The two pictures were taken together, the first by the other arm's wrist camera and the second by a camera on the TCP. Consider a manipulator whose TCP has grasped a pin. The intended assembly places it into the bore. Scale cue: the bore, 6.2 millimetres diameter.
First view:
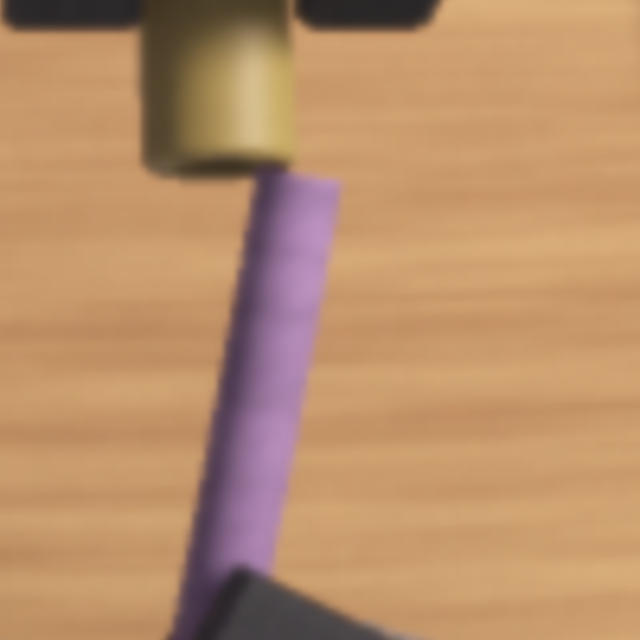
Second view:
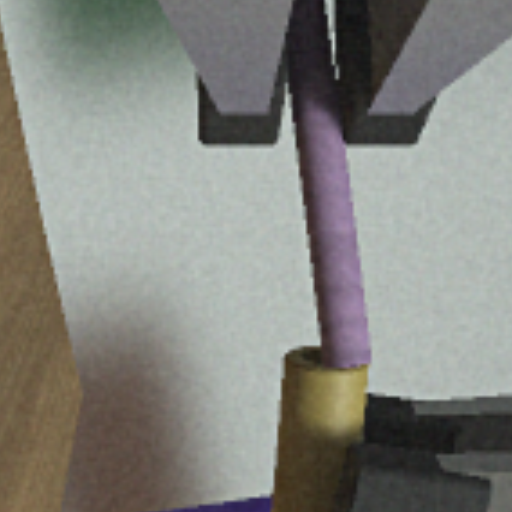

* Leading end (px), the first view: (298, 175)
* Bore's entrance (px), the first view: (218, 168)
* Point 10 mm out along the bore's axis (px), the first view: (221, 320)
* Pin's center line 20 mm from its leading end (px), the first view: (244, 478)
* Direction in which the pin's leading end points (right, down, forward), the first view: [0.18, -0.97, 0.14]
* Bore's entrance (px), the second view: (326, 357)
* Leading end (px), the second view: (347, 363)
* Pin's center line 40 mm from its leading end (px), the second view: (304, 22)
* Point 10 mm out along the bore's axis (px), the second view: (333, 276)
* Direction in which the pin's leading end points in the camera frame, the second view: [0.12, 0.98, -0.14]
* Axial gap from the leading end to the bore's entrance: 1 mm
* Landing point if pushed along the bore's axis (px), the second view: (347, 370)
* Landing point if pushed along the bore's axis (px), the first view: (298, 162)
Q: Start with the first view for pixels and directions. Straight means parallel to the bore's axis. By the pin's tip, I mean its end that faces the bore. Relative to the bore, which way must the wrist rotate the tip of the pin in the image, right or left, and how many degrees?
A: Left, 11 degrees
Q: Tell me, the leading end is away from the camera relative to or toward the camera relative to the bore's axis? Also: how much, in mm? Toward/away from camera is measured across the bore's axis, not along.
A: Toward, 1 mm
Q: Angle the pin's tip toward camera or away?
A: away
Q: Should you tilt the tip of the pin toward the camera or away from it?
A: away
